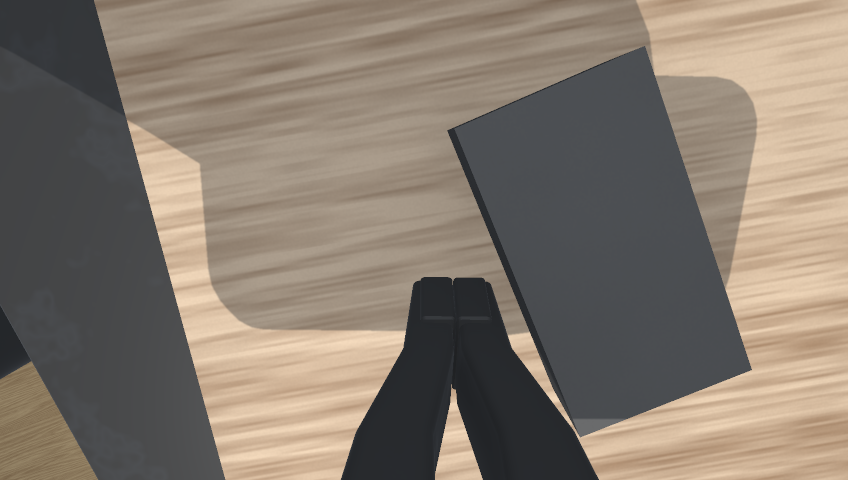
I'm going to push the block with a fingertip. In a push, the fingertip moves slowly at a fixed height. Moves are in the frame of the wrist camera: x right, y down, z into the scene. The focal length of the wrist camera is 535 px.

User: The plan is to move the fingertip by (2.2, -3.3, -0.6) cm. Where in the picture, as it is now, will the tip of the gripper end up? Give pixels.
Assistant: (540, 180)

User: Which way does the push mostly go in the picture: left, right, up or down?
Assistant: up

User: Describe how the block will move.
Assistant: It slides, and turns clockwise by about 30° (seen from above).

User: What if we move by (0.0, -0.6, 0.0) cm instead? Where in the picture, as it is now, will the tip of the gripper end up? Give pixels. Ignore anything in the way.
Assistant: (451, 290)

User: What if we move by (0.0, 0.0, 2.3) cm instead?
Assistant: (446, 302)
